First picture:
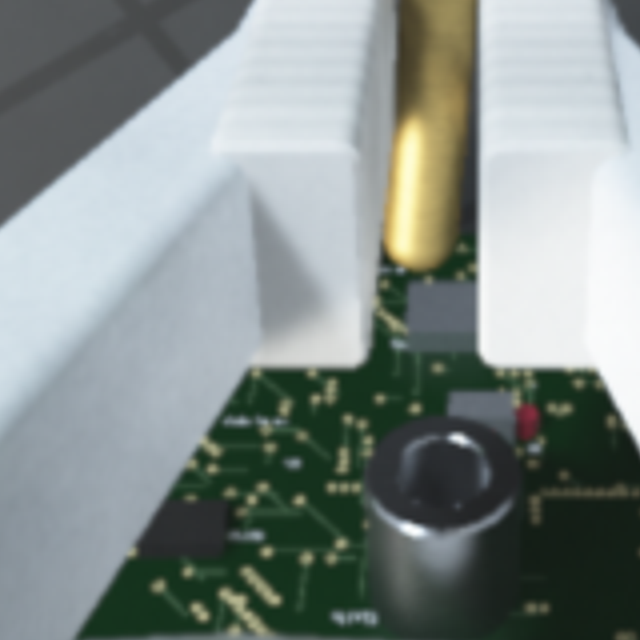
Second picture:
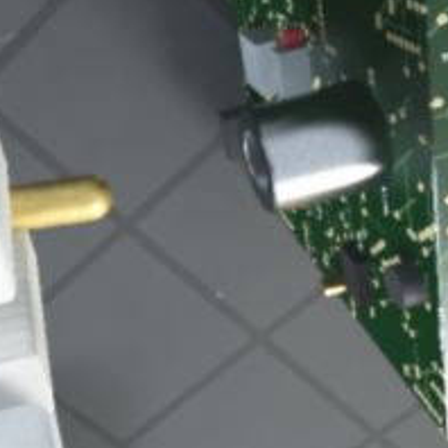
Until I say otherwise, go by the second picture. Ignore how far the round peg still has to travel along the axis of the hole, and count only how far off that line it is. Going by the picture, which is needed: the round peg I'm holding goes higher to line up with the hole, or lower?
lower

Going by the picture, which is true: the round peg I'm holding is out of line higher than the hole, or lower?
higher

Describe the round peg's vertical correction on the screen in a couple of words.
Move it down

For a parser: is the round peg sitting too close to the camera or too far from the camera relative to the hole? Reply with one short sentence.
It is too far from the camera.

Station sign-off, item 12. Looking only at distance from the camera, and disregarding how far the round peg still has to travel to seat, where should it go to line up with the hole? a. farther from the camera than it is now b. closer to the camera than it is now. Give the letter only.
b

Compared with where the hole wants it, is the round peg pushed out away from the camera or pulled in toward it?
Pushed out

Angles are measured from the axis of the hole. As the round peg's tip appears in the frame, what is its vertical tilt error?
Tip tilted down

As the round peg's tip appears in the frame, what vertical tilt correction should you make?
Tip tilted up

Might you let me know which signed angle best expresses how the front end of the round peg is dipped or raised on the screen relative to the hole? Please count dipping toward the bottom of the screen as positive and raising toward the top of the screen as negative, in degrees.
+6°
